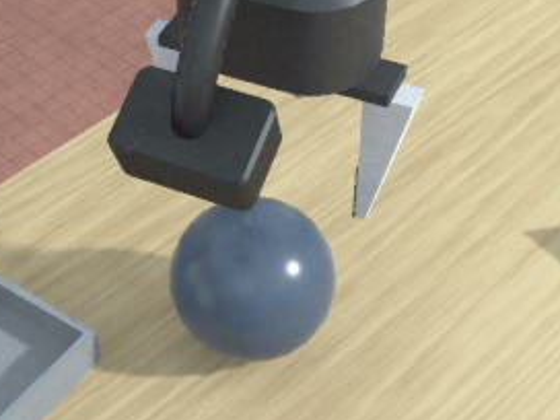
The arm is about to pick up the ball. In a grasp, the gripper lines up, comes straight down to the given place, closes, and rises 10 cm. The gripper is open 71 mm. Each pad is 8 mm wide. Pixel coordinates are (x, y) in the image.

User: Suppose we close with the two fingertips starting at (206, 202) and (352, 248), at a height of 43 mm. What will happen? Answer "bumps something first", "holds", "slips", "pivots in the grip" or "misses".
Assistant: slips
